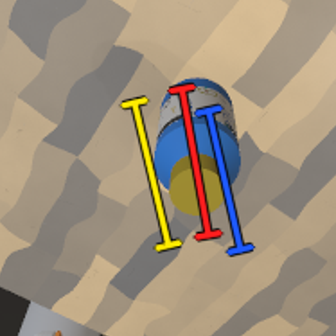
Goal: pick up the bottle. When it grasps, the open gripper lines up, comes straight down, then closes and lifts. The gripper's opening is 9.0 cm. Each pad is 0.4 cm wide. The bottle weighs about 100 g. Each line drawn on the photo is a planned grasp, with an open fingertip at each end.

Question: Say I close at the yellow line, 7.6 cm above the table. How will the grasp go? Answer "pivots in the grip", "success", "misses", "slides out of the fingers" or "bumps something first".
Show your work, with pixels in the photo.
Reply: Open fingertips: (134, 102) and (168, 245)
Way in: clear.
Between the pads: nothing. They close 0.5 cm to the side of it.
Answer: misses
